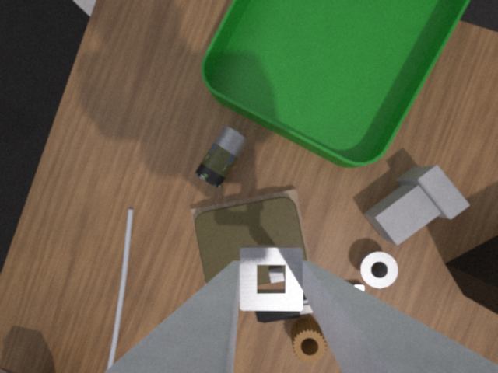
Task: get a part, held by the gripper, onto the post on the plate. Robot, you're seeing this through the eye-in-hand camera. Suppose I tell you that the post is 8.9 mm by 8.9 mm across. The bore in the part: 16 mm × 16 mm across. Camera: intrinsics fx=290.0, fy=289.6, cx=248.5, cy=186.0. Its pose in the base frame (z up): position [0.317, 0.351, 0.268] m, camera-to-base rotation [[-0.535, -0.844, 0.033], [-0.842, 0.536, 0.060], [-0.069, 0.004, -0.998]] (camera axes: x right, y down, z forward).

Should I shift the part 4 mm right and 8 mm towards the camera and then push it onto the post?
No. That move goes the wrong way. Swing the part's rear end 4° left, pivoting on its leading end. Turn it 11° counterclockwise, as seen from its rear end. Shift the part 4 mm right and 8 mm away from the camera. Then slide it straight on.
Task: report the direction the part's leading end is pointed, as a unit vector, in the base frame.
[0.03, 0.06, -1.00]
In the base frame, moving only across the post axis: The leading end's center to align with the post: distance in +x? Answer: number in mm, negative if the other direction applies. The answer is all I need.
-9
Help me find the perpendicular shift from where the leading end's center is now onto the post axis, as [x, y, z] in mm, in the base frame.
[-9.1, 0.8, 0.0]
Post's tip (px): (276,275)
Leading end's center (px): (270,275)
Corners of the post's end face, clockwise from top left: (268,269), (281,267), (284,280), (271,283)
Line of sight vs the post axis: 17°
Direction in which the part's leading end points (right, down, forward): [0.00, 0.00, 1.00]
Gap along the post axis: 26 mm
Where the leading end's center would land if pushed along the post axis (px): (270,262)
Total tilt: 4°
